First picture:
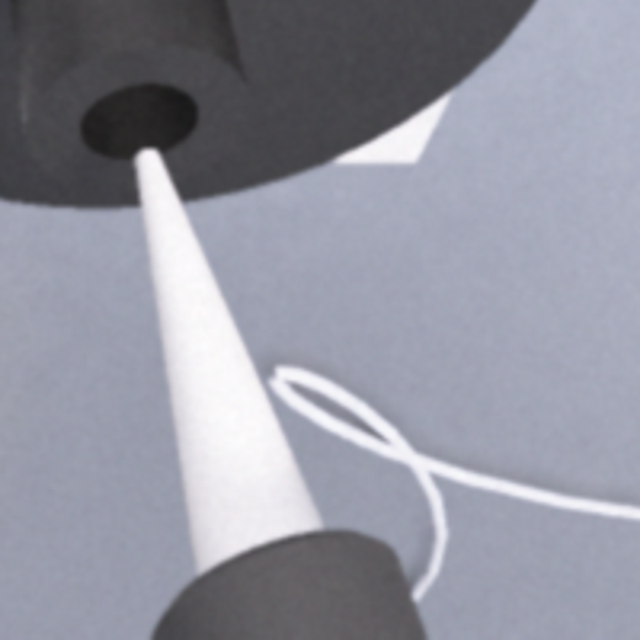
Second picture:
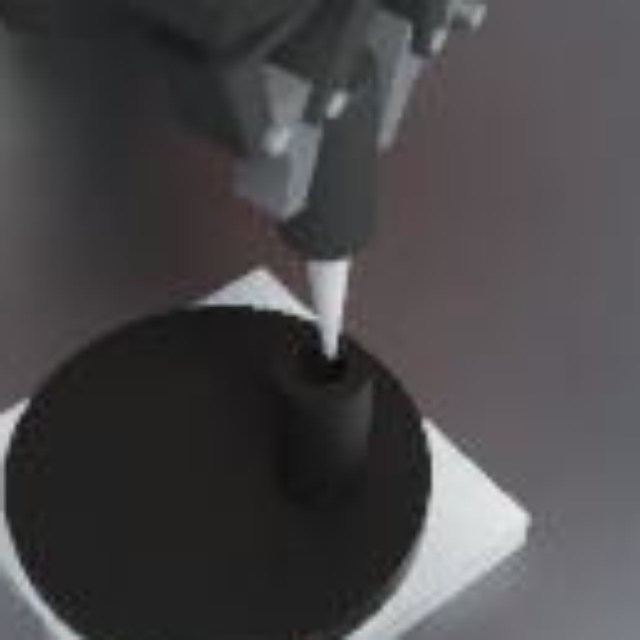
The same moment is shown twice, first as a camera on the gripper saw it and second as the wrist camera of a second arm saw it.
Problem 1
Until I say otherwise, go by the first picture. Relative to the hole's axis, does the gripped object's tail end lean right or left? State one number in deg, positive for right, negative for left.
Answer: +5
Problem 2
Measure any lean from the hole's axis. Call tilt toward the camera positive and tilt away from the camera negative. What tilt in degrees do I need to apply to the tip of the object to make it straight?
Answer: +2°
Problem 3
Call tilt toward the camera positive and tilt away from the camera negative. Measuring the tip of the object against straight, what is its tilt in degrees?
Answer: -2°
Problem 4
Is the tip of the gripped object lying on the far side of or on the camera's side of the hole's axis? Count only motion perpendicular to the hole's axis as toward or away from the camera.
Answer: camera's side
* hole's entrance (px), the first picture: [139, 122]
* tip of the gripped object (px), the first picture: [146, 157]
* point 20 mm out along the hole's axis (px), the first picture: [173, 313]
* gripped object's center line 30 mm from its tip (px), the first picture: [236, 467]
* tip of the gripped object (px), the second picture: [330, 352]
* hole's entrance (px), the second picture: [321, 365]
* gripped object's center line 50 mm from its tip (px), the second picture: [326, 189]
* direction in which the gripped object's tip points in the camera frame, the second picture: [0.00, 0.59, 0.81]
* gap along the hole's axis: 5.7 mm
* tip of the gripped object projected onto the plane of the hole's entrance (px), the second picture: [330, 370]
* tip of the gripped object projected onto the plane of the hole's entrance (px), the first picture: [137, 107]
